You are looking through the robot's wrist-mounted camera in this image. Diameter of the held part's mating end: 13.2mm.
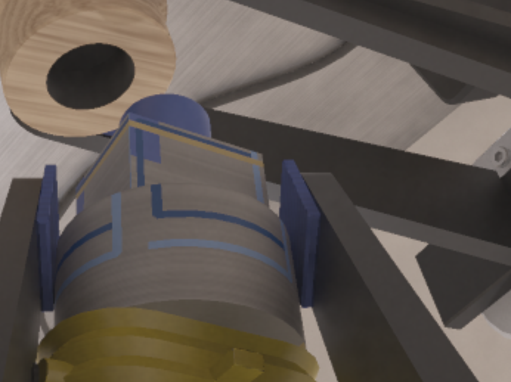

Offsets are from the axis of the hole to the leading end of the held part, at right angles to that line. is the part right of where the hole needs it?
yes

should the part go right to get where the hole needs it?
no

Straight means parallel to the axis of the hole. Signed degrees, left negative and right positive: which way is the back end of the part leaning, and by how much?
-11°

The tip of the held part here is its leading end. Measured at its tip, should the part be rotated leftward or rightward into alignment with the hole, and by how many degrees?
Leftward, 11°

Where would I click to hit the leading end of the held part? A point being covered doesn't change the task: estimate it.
(164,123)

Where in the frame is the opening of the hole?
(90,77)

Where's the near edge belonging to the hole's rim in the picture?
(79,46)

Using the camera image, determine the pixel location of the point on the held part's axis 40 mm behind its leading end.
(179,371)

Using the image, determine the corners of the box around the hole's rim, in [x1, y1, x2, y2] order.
[46, 43, 135, 109]

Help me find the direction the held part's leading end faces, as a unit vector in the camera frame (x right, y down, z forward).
[-0.01, -0.80, 0.60]

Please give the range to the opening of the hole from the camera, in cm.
14.2 cm

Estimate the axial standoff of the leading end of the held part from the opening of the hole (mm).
11.6 mm

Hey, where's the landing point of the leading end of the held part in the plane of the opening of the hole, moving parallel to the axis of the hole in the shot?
(145,69)
